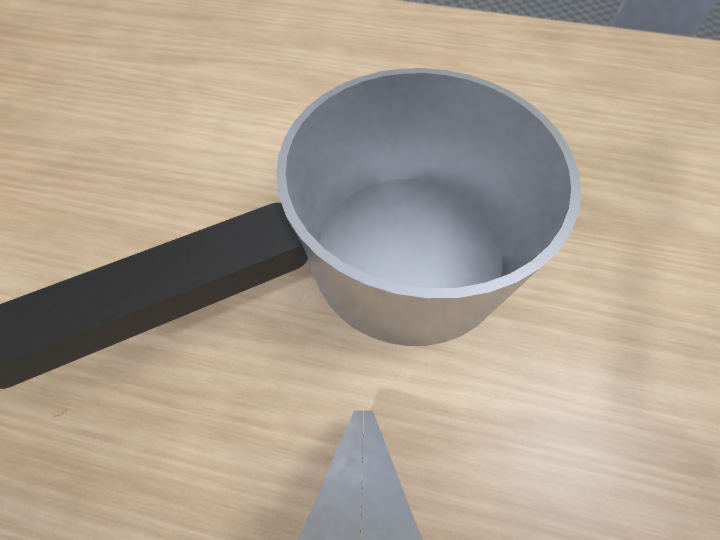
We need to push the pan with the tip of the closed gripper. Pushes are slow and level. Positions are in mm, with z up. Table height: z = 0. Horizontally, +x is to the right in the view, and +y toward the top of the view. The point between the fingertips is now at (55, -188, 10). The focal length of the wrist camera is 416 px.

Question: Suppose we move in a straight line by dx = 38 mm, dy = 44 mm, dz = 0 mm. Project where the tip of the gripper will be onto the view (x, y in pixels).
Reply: (447, 318)

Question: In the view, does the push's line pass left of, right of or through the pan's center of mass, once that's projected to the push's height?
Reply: Right of it

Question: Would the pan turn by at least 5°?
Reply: Yes.
